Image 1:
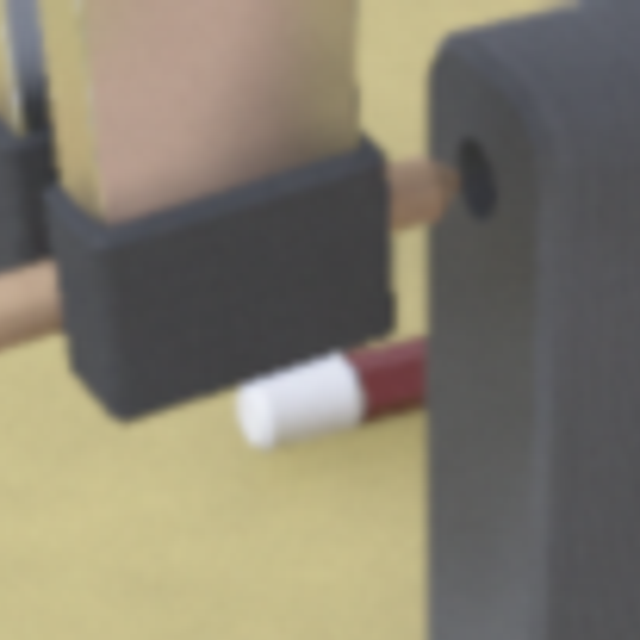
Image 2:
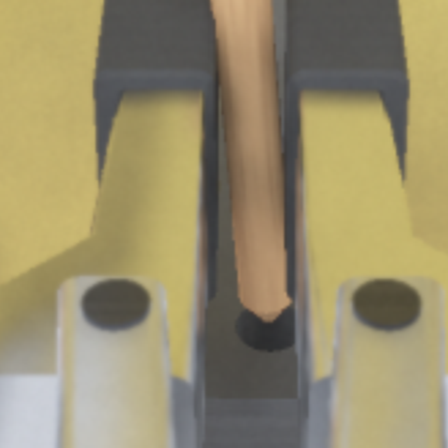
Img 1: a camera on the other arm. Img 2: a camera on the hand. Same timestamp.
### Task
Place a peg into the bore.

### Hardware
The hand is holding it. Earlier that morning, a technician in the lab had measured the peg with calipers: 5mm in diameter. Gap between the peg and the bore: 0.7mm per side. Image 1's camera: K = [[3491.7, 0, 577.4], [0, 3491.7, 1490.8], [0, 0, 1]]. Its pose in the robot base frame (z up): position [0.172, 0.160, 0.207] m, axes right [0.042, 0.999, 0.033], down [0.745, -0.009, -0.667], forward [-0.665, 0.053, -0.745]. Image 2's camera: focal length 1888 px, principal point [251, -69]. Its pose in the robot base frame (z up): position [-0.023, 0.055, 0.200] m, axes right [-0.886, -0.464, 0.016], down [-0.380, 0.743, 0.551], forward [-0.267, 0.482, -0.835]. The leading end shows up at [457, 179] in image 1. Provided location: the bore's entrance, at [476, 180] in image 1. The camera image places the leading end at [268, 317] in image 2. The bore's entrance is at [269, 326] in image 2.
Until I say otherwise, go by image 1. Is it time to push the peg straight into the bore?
Not yet. Tilt the peg's back end 3 degrees away from the viewer, pivoting on its leading end. Then slide it straight in.
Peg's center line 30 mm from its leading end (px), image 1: [116, 280]
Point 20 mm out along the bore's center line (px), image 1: [244, 238]
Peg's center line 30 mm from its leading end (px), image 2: [246, 60]
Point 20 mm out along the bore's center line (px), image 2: [271, 162]
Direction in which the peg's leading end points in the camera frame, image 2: [0.07, 0.83, 0.55]
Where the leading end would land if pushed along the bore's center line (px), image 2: [268, 330]
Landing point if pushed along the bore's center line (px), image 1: [476, 174]
